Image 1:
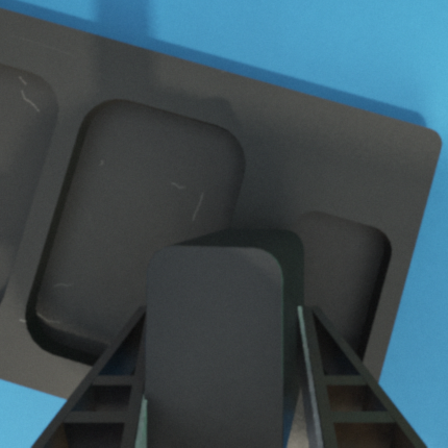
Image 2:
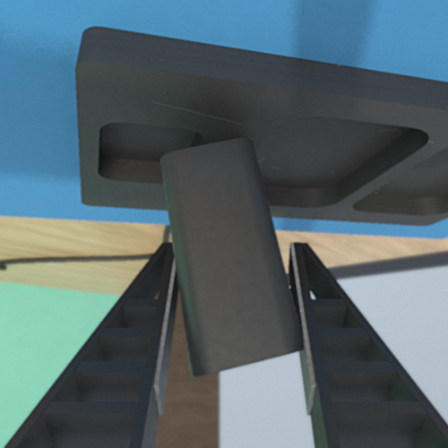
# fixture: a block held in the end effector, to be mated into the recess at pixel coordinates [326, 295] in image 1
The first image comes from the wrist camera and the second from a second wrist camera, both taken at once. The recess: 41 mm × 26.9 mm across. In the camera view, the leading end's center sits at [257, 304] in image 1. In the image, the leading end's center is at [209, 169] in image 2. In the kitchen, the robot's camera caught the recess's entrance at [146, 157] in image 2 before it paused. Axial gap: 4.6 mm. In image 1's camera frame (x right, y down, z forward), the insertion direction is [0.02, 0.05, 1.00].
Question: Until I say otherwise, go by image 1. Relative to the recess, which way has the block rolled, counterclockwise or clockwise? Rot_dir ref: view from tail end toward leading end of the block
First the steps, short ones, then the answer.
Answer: Across its leading end, its midline runs from [211, 302] to [304, 307]
Matched to the recess, that would run from [213, 289] to [302, 320]
So it's rolled about 16° counterclockwise
=> Counterclockwise
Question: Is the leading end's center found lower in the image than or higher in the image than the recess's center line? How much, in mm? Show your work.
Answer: Leading end at [257, 304], recess at [326, 295]
Gap along the axis ≈ 4.6 mm
Pushed straight in, it lands at [256, 300]
Its miss has a component of 5.2 px down in the image
Scale that way ≈ 3.9 px/mm
Offset = 5.2 / 3.9 = 1.3 mm
=> 1.3 mm lower
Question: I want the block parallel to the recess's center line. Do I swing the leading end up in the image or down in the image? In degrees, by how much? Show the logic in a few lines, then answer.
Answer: Leading end at [257, 304]
30 mm back along its center line: [232, 335]
If it were straight, that would be at [261, 344]
The difference has a component of 8.2 px up in the image
At about 5.17 px/mm, that's 8.2 / 5.17 = 1.6 mm
Its tail end leans asin(1.6 / 30) = 3° that way, so its leading end points down in the image
=> 3° up
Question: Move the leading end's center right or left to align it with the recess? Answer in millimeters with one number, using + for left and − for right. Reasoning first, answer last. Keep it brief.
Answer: Leading end at [257, 304], recess at [326, 295]
Gap along the axis ≈ 4.6 mm
Pushed straight in, it lands at [256, 300]
Its miss has a component of 70.1 px left
Scale that way ≈ 3.85 px/mm
Offset = 70.1 / 3.85 = 18.2 mm
=> -18.2
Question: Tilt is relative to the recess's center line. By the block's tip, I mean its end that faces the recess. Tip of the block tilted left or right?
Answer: Right
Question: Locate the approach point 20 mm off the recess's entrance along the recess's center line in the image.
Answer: [340, 317]
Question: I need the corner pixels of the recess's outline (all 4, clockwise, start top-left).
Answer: [297, 204], [397, 233], [355, 387], [255, 357]
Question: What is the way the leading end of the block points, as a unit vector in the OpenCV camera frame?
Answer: [0.21, 0.11, 0.97]
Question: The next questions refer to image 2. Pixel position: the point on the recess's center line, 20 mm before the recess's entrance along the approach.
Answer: [140, 227]
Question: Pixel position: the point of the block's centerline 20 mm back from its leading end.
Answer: [223, 241]
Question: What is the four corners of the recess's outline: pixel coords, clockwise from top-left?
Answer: [100, 119], [208, 131], [180, 185], [97, 179]
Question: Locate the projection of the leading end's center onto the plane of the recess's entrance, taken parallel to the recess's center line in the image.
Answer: [209, 154]
